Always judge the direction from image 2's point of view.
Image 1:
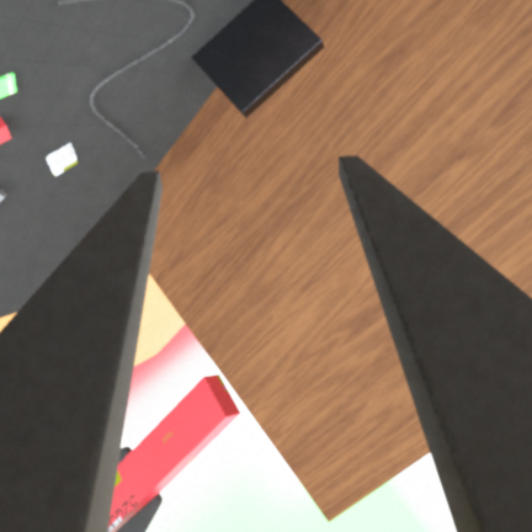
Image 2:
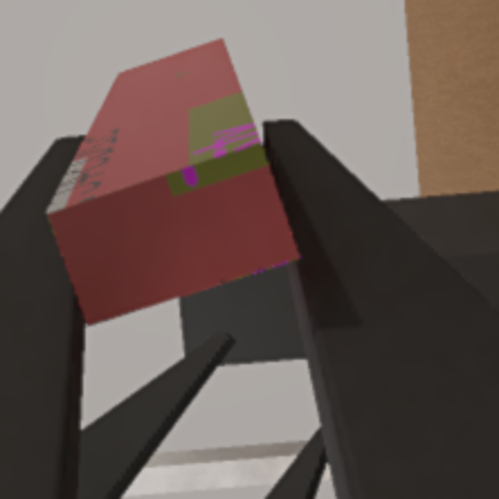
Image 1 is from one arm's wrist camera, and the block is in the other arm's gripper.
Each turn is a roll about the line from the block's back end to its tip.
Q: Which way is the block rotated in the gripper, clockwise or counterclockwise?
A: counterclockwise
